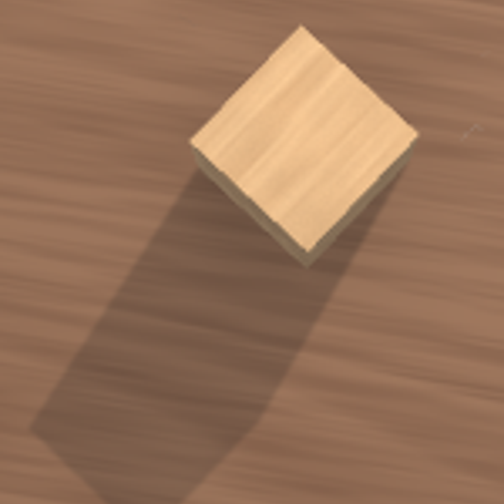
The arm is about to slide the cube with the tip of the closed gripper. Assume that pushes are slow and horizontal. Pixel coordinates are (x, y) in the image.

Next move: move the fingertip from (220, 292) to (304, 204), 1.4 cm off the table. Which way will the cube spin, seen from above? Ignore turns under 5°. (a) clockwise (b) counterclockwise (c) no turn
b
